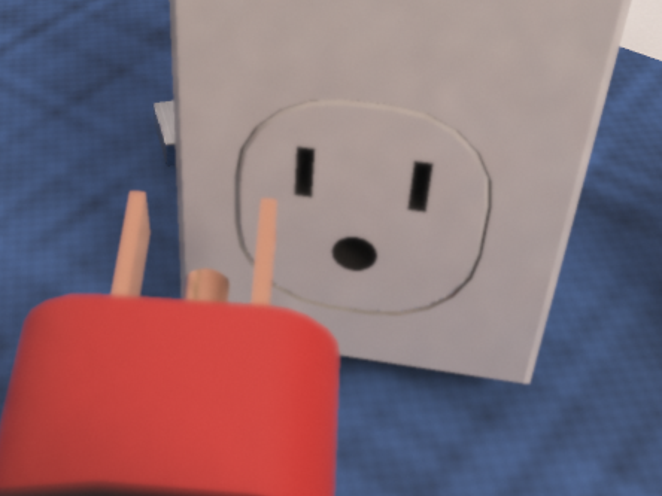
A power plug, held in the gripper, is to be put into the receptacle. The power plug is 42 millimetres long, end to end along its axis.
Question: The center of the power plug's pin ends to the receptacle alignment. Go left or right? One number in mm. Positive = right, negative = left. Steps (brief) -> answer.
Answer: Tip at (205, 245), receptacle at (358, 215)
Gap along the axis ≈ 14.8 mm
Pushed straight in, it lands at (235, 158)
Its miss has a component of 133.3 px left
Scale that way ≈ 8.95 px/mm
Offset = 133.3 / 8.95 = 14.9 mm
Answer: 14.9
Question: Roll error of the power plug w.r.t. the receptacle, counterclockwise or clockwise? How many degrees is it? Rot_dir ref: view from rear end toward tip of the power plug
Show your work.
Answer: Across its tip, its midline runs from (137, 240) to (275, 249)
Matched to the receptacle, that would run from (137, 241) to (275, 248)
So it's rolled about 1° clockwise
Answer: clockwise, 1°
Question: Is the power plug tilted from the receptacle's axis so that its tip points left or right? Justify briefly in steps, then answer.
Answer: Tip at (205, 245)
20 mm back along its center line: (184, 416)
If it were straight, that would be at (156, 389)
The difference has a component of 32.1 px right
At about 10.99 px/mm, that's 32.1 / 10.99 = 2.9 mm
Its rear end leans asin(2.9 / 20) = 8° that way, so its tip points left
Answer: left
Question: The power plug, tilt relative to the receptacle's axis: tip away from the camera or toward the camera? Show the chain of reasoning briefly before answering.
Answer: Tip at (205, 245)
20 mm back along its center line: (184, 416)
If it were straight, that would be at (156, 389)
The difference has a component of 22.2 px away from the camera
At about 6.94 px/mm, that's 22.2 / 6.94 = 3.2 mm
Its rear end leans asin(3.2 / 20) = 9° that way, so its tip points toward the camera
Answer: toward
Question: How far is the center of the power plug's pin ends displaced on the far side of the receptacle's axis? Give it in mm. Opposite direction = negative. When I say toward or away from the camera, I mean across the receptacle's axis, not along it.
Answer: -3.5
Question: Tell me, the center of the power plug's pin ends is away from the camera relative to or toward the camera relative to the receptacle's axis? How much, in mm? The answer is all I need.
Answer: toward, 3.5 mm
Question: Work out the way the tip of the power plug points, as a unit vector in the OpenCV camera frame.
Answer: [0.10, -0.80, 0.59]
